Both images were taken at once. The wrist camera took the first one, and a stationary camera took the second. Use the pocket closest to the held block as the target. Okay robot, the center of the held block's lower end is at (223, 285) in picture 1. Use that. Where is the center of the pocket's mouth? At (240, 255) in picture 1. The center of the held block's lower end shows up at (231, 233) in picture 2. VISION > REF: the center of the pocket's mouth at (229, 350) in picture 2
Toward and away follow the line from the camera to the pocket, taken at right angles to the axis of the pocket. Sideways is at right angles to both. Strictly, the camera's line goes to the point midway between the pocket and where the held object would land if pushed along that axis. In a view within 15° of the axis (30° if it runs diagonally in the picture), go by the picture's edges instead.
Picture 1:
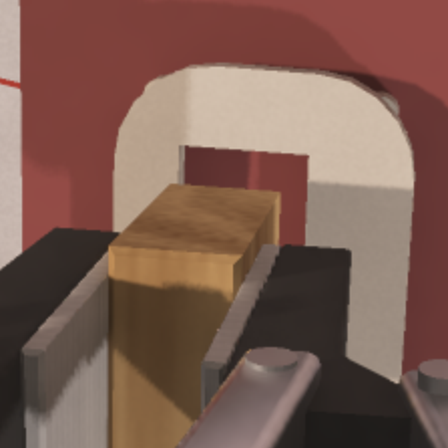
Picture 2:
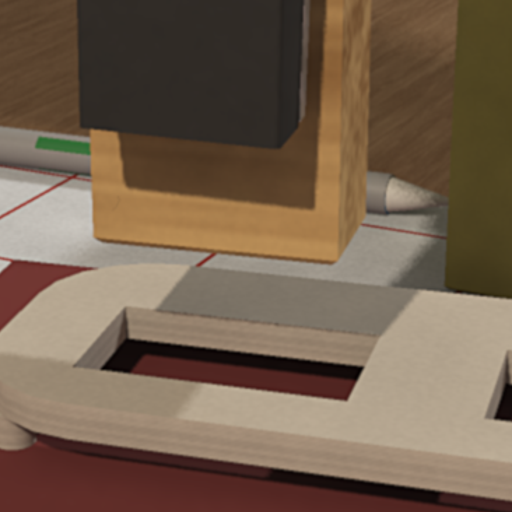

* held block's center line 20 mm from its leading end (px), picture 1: (194, 333)
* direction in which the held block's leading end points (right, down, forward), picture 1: [-0.02, -0.26, 0.96]
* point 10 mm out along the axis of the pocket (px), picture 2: (229, 267)
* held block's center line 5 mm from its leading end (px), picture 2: (230, 190)
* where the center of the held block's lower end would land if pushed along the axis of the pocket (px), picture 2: (230, 350)
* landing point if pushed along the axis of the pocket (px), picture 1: (240, 256)
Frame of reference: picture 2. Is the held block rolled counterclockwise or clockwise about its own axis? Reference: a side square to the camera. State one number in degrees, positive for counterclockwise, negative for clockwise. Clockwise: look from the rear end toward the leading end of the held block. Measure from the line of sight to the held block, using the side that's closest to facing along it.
-16
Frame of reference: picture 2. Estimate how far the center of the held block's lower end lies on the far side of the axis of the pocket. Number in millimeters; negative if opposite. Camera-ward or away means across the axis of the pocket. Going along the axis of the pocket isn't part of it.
0
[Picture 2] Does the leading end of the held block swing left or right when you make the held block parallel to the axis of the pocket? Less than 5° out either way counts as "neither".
neither
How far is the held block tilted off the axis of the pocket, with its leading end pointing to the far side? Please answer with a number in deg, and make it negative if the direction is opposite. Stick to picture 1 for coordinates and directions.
0
